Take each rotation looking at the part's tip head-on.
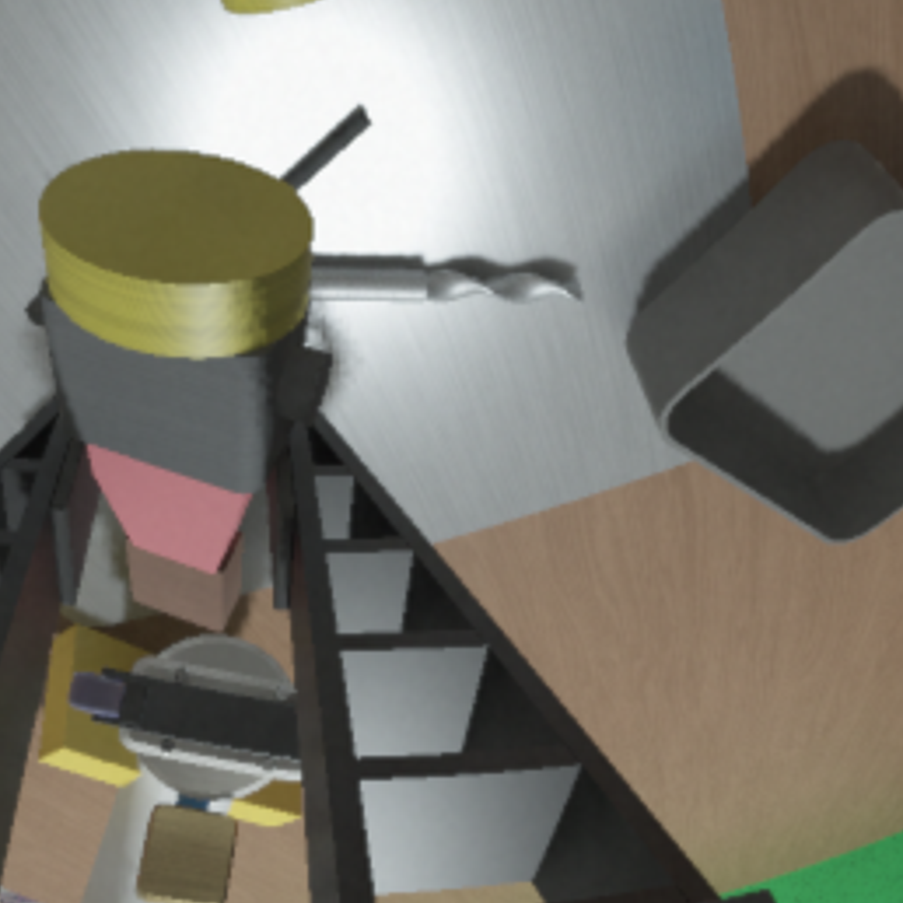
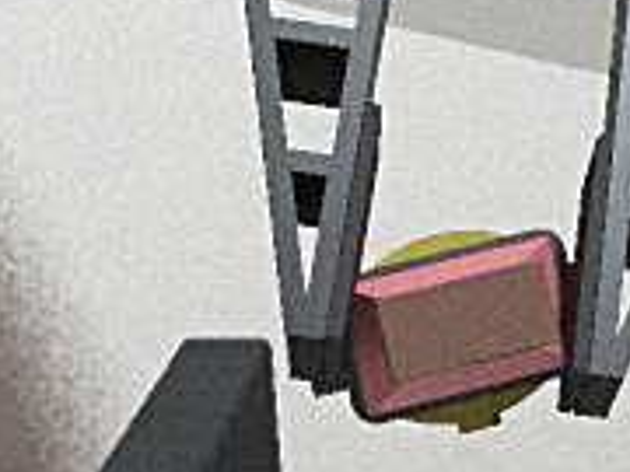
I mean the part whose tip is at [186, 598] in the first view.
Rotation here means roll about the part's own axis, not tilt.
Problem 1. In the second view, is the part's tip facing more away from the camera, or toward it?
toward

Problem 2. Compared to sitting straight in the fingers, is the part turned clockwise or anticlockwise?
anticlockwise

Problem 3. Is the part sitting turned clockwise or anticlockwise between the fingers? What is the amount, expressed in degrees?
anticlockwise, 21.7°
